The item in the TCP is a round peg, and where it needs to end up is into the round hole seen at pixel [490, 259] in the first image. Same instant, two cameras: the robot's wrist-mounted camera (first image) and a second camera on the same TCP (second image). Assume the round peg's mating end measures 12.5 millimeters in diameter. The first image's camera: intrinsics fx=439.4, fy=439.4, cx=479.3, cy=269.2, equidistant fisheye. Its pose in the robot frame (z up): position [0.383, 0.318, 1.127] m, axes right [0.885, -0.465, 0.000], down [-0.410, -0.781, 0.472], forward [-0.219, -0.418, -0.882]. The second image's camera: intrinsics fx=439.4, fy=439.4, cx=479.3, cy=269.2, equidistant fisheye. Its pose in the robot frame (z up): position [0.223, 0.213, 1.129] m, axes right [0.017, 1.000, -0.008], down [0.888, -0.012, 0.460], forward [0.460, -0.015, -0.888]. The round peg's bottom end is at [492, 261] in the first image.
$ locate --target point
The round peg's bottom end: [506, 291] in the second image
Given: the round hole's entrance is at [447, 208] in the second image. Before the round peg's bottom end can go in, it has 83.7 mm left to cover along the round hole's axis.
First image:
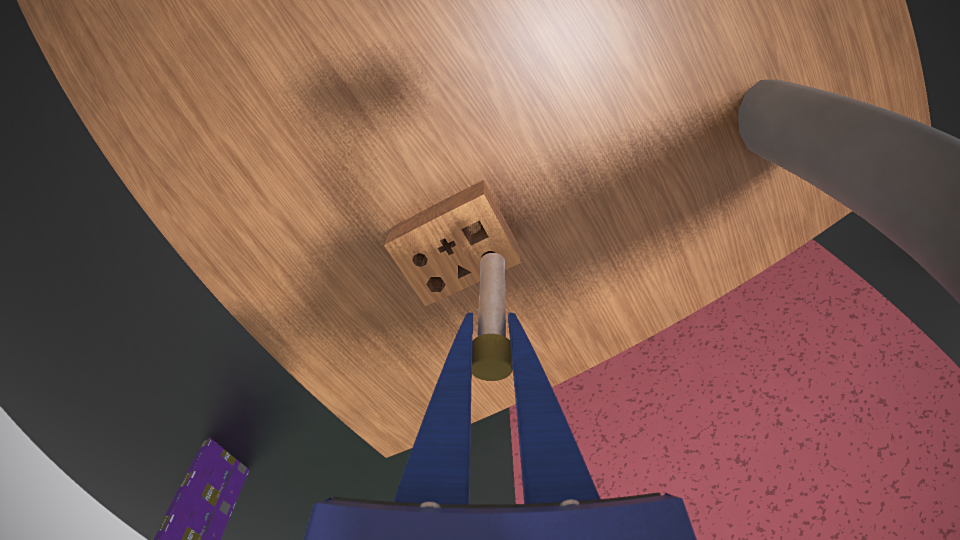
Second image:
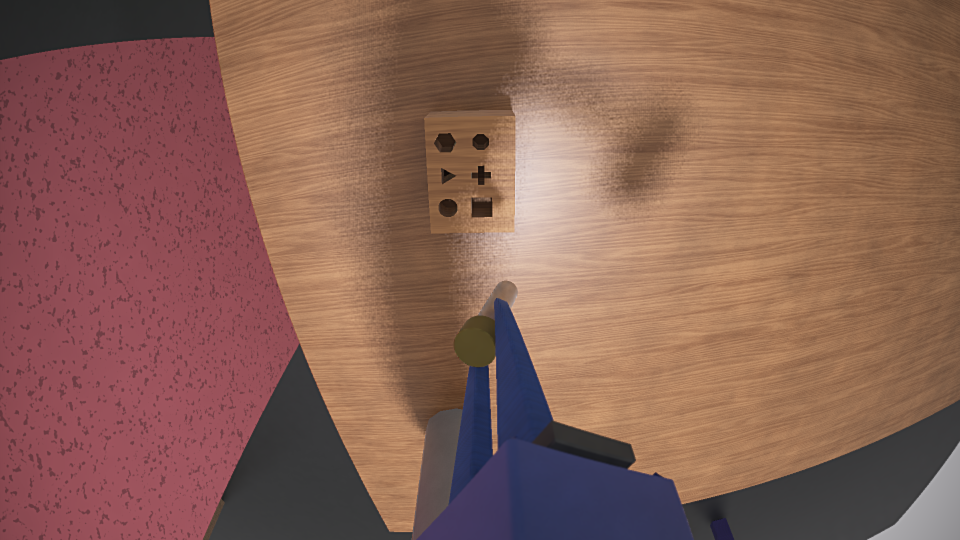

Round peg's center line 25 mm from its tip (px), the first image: [492, 298]
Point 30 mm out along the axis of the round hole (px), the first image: [491, 279]
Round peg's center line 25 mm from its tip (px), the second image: [496, 309]
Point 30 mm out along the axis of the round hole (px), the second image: [444, 223]
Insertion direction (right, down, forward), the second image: [0.01, -0.46, 0.89]
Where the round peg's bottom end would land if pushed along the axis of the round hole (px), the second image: [500, 231]
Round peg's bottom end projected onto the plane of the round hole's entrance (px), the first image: [489, 206]
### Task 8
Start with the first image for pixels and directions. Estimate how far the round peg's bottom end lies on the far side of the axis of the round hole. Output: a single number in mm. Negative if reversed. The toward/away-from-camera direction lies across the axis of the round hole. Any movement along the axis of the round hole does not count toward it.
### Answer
-40.8
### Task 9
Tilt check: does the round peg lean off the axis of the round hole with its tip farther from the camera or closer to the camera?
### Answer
Closer
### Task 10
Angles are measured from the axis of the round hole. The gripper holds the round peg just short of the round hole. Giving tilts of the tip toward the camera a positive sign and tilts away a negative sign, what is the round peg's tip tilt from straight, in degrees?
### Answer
+16°
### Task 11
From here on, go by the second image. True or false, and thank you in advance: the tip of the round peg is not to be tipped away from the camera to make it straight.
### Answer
True
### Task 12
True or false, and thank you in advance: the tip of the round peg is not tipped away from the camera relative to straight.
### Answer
False
